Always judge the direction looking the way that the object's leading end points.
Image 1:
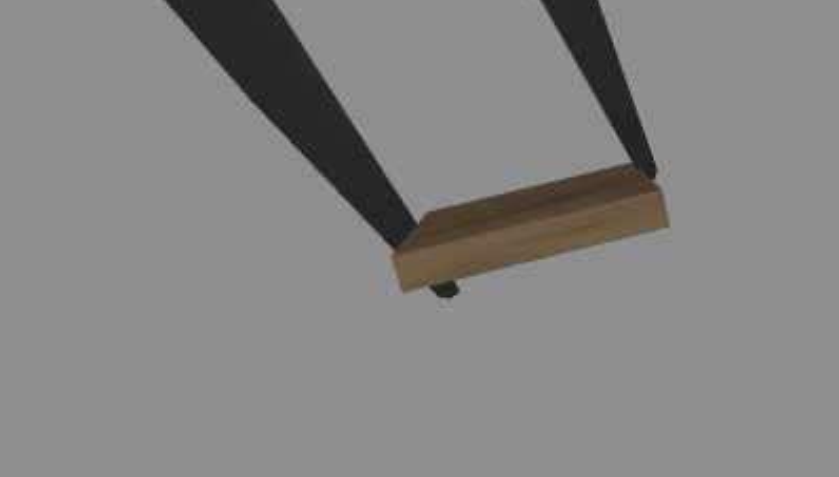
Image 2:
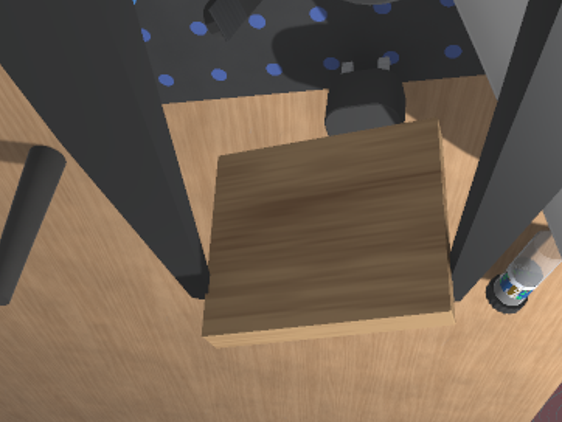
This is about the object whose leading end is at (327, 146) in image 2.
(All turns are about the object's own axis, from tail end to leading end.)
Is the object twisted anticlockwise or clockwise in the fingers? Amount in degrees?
17° anticlockwise
